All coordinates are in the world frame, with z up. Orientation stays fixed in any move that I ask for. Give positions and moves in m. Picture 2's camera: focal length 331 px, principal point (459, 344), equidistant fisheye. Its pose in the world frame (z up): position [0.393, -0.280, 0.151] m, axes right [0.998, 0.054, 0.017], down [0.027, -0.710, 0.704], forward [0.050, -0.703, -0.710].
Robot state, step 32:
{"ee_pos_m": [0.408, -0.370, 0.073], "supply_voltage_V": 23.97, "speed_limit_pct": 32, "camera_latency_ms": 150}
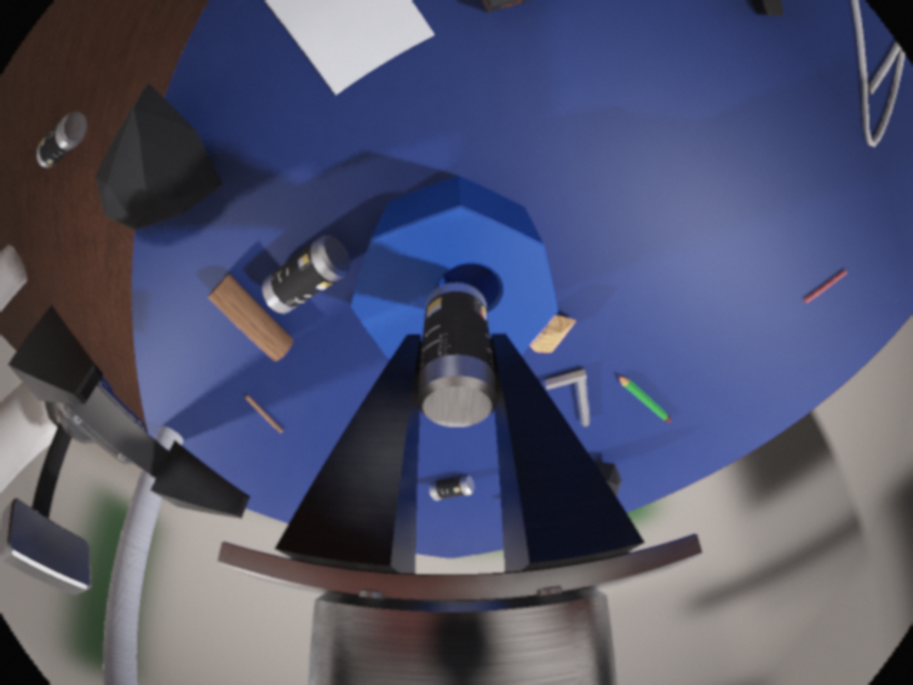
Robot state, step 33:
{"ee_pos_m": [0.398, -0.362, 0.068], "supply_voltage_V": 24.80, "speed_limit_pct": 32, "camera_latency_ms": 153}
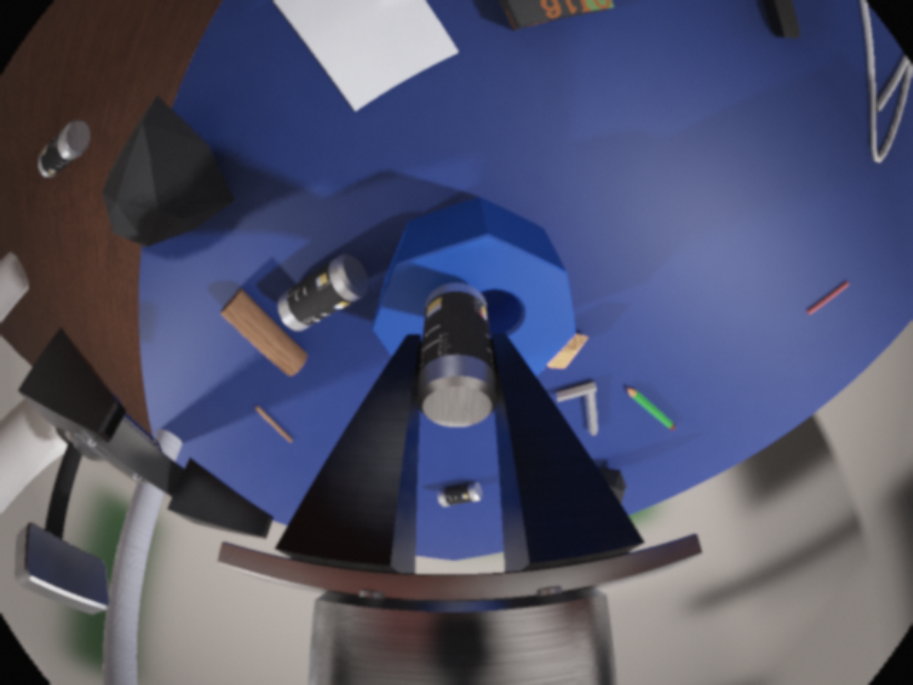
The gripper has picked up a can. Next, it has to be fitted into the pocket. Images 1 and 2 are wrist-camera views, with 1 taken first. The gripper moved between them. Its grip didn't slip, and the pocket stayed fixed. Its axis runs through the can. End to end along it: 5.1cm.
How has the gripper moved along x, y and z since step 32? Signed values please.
[-0.010, 0.008, -0.005]
